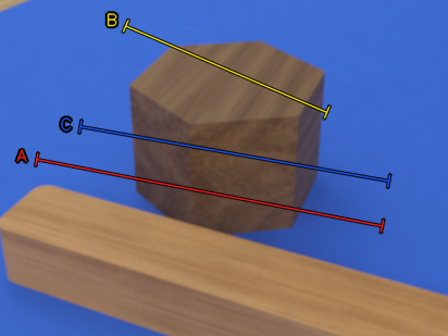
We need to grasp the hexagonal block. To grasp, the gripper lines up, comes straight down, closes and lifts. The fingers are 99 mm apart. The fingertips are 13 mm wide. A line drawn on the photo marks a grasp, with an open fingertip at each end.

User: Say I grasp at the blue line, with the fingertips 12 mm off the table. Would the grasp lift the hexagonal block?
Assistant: Yes
